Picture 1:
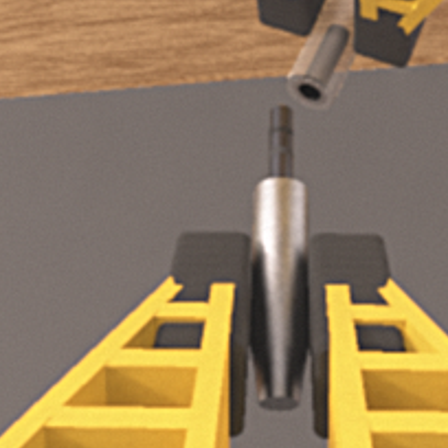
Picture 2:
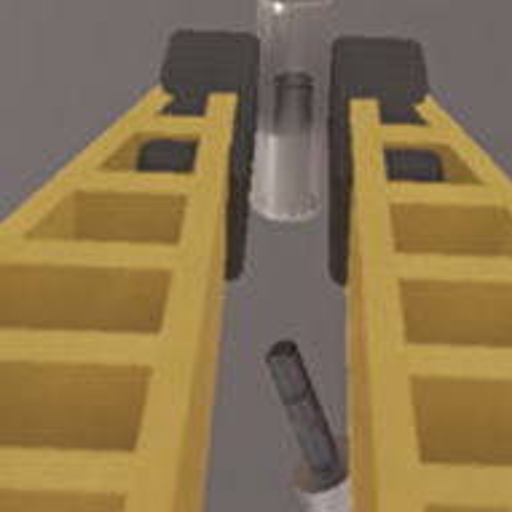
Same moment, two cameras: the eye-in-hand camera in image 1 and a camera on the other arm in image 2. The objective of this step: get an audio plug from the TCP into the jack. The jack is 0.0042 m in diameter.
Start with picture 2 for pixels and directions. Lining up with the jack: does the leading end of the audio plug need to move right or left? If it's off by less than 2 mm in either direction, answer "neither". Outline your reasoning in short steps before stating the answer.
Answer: Tip at (279, 348), jack at (289, 200)
Gap along the axis ≈ 11.2 mm
Pushed straight in, it lands at (283, 246)
Its miss has a component of 4.0 px left
Scale that way ≈ 9.41 px/mm
Offset = 4.0 / 9.41 = 0.4 mm
=> neither

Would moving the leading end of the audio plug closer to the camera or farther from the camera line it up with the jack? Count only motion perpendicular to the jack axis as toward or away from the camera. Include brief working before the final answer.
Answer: Picture 2: tip at (279, 348), jack at (289, 200)
Picture 1: tip at (281, 109), jack at (309, 91)
Let g be the gap along the axis, d the offset away from picture 2's camera, and s the offset to the right in picture 2
s ≈ -0.4 mm
In picture 2 it looks 14.1 mm out along the axis: 0.87 g - 0.49 d = 14.1
In picture 1 it looks 4.2 mm out along the axis: 0.82 g + 0.56 d - 0.14 s = 4.2
Solving: g = 11.2 mm, d = -9.0 mm
=> Farther

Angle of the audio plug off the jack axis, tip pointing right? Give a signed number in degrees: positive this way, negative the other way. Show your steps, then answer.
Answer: Tip at (279, 348)
10 mm back along its center line: (312, 431)
If it were straight, that would be at (276, 437)
The difference has a component of 36.2 px right
At about 9.58 px/mm, that's 36.2 / 9.58 = 3.8 mm
Its back end leans asin(3.8 / 10) = 22° that way, so its tip points left
=> -22
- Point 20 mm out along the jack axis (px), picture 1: (261, 190)
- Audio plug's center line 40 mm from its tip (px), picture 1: (279, 386)
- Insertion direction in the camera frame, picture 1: [0.39, -0.66, 0.64]
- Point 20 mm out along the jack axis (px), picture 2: (282, 368)
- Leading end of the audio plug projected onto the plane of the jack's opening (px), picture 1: (309, 55)
